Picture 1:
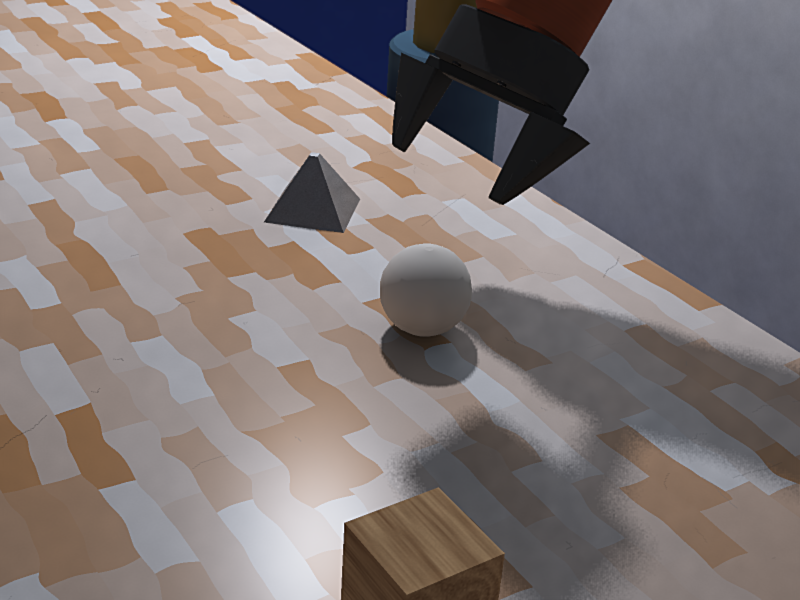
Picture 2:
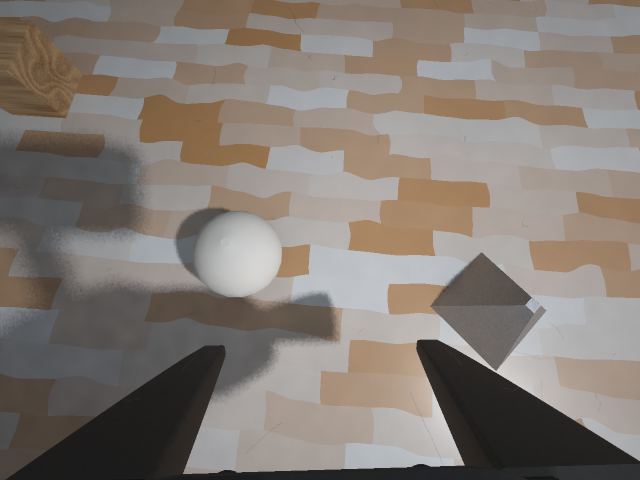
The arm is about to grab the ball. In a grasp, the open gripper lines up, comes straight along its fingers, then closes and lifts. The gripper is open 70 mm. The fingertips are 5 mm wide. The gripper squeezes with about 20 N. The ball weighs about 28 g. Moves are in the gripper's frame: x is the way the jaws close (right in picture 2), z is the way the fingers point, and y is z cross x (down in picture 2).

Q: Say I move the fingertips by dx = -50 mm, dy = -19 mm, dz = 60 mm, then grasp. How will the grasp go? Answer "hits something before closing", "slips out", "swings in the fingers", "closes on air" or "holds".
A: holds

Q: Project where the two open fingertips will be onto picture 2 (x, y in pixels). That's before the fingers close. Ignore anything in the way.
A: (162, 246) and (291, 243)

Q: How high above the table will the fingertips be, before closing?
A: 19 mm

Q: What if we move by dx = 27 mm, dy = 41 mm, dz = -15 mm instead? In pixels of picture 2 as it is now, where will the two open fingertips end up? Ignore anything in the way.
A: (301, 468) and (492, 462)

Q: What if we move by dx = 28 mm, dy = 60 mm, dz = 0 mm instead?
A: (308, 460) and (468, 455)

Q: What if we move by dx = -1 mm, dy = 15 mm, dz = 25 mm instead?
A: (242, 338) and (392, 334)
